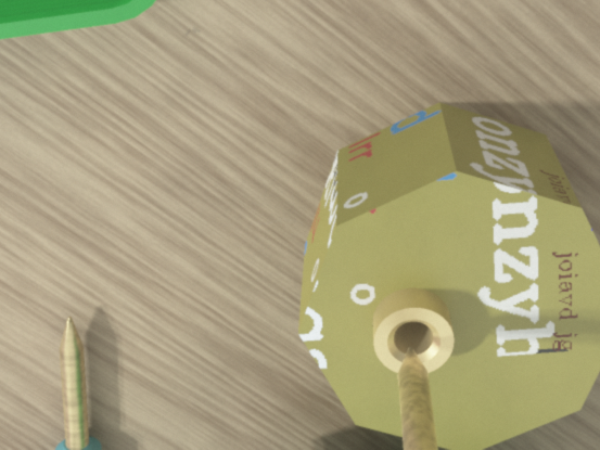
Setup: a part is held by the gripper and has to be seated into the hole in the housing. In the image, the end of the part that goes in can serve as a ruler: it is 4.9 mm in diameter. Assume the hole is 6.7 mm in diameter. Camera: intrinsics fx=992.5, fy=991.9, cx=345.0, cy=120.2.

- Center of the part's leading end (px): (410,348)
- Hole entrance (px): (413,342)
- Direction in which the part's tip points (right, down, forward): [0.00, -0.37, 0.93]
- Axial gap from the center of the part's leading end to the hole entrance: 2.0 mm
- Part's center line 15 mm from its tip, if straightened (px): (416,406)
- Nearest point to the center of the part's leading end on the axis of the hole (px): (414,349)
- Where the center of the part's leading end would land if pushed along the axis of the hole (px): (409,341)
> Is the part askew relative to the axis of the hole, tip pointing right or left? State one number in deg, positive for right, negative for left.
0
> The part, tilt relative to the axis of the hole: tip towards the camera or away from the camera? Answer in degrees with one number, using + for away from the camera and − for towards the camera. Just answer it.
0
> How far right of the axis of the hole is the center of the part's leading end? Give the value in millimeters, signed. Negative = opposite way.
-0.7
